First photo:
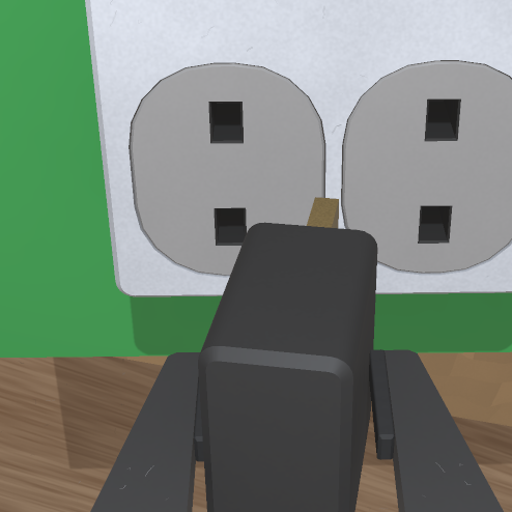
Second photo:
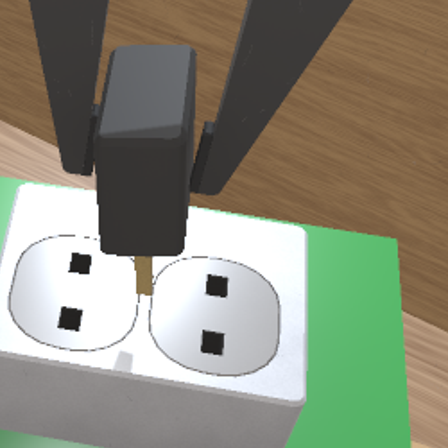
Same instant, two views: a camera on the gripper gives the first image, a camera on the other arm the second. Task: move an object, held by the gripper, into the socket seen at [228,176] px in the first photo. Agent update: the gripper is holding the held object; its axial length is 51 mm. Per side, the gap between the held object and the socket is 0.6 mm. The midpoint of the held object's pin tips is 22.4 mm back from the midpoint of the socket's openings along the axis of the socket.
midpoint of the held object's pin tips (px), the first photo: [326, 268]
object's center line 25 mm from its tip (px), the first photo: [304, 355]
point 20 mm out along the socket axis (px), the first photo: [224, 231]
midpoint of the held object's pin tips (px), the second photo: [148, 258]
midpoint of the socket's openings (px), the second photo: [75, 290]
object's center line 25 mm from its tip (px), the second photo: [147, 181]
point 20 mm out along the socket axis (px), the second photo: [84, 238]
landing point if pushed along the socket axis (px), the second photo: [135, 316]
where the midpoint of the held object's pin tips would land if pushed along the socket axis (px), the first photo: [321, 204]
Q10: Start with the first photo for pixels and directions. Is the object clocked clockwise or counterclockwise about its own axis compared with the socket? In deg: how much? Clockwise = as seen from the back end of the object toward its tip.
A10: 0°
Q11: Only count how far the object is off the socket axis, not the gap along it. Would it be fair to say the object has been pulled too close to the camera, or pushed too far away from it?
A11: pushed
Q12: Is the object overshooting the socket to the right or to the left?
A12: right
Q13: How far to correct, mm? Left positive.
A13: 17.5 mm
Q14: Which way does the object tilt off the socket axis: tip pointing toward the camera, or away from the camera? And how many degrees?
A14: 0°
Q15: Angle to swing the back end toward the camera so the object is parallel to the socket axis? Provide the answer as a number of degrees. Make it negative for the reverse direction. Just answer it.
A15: 0
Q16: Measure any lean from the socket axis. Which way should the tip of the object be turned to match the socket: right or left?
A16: Left
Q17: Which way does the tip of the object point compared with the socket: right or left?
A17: Right
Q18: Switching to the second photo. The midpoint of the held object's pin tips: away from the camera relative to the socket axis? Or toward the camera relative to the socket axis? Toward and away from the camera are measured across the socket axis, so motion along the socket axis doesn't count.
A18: toward
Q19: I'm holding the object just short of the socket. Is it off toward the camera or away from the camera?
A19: It's off toward the camera.
